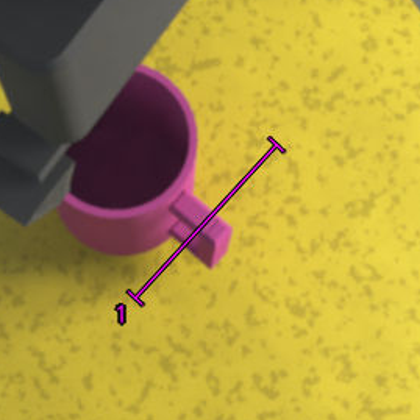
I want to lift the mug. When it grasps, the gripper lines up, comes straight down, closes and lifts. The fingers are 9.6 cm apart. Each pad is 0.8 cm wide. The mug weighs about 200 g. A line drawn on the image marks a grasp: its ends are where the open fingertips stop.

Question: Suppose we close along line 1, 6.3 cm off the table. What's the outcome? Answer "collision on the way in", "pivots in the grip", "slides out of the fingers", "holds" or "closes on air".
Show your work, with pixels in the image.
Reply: Open fingertips: (135, 298) and (276, 144)
Way in: clear.
The fingers overlap it by 1.7 cm from their tips.
Width at the pads: 1.2 cm
Once gripped, the pads press on it head-on.
Weight: about 200 g
Center of mass: (130, 176), 4.5 cm horizontally from the middle of where it's gripped
The pads can hold that.
Answer: holds
